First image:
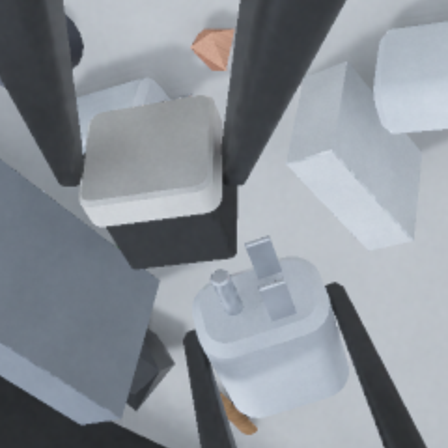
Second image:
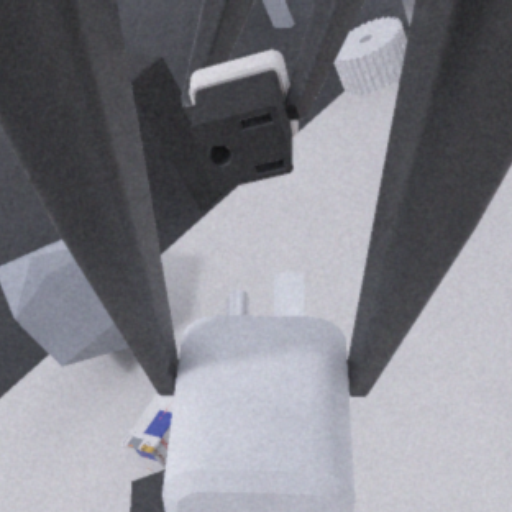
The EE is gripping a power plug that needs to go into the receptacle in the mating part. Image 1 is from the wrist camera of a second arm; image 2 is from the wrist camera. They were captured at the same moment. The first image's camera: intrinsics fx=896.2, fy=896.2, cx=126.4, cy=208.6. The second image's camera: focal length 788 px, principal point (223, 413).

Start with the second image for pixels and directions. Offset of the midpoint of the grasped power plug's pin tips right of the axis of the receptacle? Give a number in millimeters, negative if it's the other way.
6.0
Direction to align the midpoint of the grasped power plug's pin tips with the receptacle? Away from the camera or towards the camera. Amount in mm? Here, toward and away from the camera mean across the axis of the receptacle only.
11.8 mm towards
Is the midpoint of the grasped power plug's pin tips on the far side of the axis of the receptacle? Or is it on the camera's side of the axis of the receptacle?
far side
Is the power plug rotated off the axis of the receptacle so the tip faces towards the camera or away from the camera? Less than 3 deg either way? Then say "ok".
ok
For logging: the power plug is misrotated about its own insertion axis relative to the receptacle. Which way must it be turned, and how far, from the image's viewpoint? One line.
counterclockwise 15 degrees
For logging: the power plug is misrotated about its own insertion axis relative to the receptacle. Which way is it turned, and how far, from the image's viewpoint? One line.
clockwise 15 degrees
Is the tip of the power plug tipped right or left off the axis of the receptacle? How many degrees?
1 deg right
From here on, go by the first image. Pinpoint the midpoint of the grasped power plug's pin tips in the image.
(243, 268)
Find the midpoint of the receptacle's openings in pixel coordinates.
(184, 223)
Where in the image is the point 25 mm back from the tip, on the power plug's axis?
(264, 319)
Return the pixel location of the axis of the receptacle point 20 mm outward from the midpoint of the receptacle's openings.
(211, 276)
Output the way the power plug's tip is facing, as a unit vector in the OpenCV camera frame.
[-0.32, -0.57, -0.76]
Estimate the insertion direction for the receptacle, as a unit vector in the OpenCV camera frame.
[-0.33, -0.57, -0.75]
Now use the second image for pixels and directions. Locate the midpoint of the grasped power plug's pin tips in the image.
(265, 296)
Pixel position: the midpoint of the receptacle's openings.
(243, 150)
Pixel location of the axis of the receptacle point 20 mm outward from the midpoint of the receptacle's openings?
(240, 200)
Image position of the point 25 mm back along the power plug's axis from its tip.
(262, 381)
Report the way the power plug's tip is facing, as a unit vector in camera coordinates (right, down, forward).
[0.06, -0.78, 0.63]
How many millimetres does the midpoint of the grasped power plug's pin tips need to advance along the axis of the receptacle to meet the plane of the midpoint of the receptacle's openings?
38.8 mm
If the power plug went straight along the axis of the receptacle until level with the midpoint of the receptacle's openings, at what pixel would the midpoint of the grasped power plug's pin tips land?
(266, 192)
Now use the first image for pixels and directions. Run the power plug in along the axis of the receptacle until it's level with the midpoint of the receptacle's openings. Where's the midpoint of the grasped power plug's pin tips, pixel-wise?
(198, 169)
